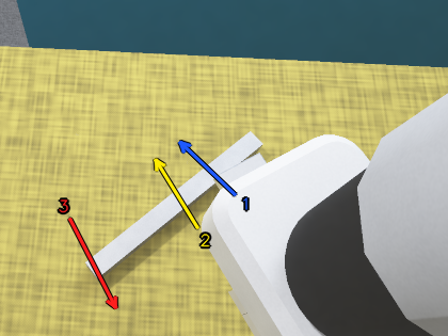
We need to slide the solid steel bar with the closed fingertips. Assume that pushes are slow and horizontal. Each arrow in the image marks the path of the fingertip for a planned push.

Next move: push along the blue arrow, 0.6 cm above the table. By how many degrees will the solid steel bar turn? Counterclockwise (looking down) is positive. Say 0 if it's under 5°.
34
